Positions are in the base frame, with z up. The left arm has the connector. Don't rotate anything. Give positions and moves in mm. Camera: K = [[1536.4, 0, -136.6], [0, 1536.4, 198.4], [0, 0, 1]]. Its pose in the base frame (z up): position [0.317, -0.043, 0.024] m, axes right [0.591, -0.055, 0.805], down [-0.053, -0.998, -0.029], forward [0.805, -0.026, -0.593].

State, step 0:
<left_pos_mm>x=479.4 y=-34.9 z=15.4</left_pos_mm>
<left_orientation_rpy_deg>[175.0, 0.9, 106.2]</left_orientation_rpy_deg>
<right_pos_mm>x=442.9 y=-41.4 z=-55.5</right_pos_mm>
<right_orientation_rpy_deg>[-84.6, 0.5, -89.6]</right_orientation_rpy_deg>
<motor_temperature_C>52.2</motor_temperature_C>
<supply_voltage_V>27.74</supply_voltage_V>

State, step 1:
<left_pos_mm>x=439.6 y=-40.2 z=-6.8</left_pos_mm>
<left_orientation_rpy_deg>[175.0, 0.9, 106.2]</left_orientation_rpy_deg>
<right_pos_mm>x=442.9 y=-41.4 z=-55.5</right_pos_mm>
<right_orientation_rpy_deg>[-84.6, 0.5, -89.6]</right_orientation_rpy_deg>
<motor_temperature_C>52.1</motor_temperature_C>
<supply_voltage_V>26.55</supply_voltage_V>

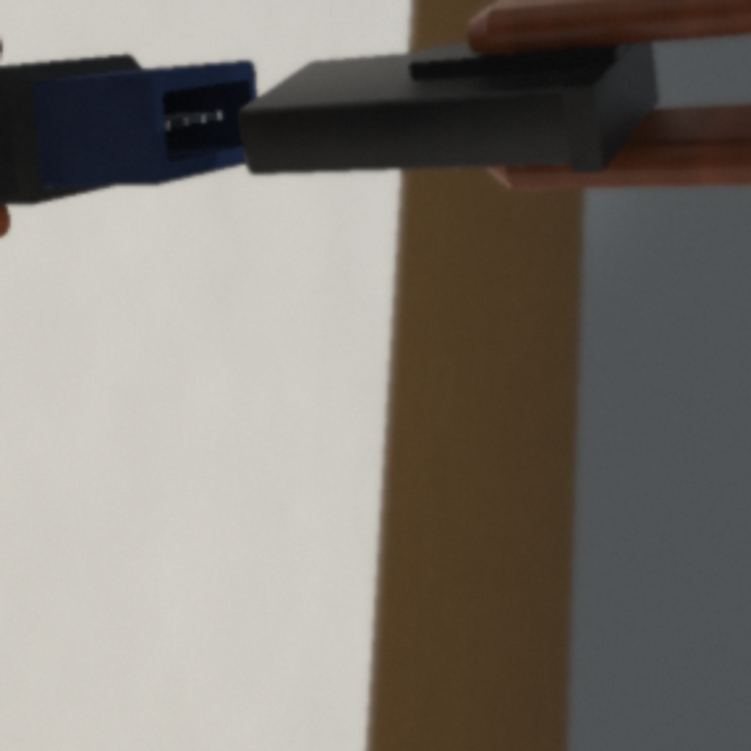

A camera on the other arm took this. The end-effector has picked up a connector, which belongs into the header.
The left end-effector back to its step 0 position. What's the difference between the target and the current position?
x=39.8 y=5.3 z=22.2
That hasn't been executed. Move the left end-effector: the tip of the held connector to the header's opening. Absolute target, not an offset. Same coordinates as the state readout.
x=441.8 y=-40.1 z=-13.8
